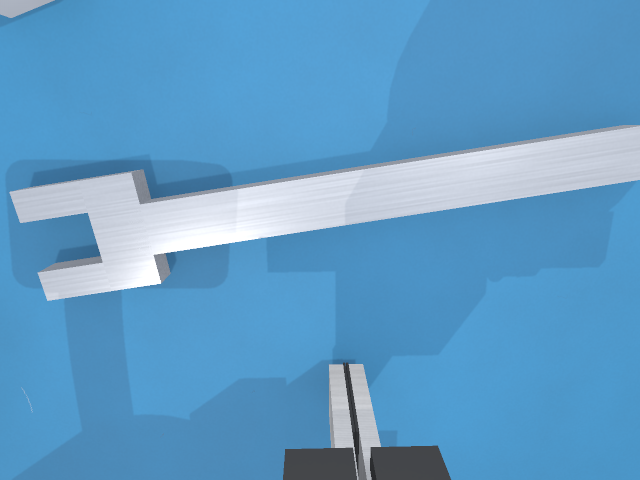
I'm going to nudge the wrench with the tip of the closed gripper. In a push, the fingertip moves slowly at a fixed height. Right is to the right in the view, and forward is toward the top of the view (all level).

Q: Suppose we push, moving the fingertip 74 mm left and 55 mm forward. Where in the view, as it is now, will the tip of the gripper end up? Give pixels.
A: (87, 219)

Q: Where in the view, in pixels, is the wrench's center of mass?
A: (309, 201)

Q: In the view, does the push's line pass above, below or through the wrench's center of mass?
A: Below it

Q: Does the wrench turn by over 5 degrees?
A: Yes.

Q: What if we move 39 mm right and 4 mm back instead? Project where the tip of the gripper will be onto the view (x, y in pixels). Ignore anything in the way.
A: (463, 395)
